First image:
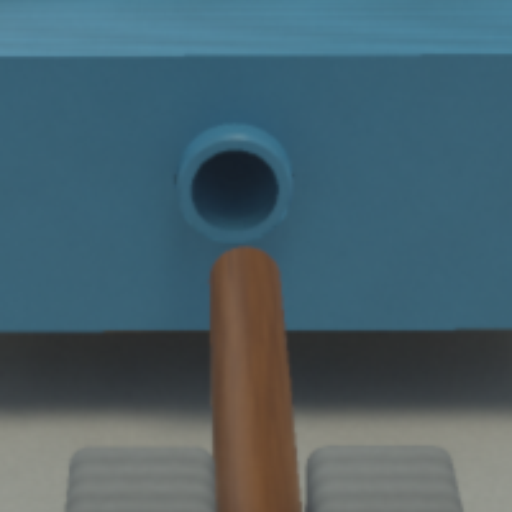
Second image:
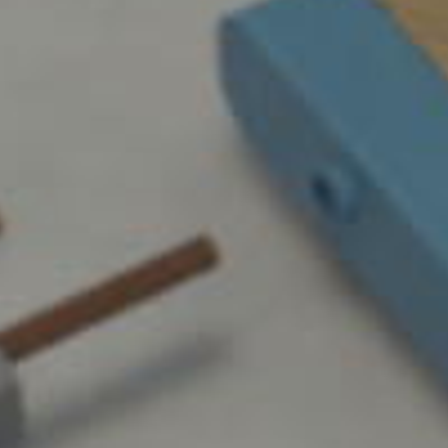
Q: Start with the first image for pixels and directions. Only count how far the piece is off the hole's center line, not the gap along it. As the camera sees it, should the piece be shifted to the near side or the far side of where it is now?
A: the far side
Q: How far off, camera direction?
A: 1.0 mm too close to the camera.
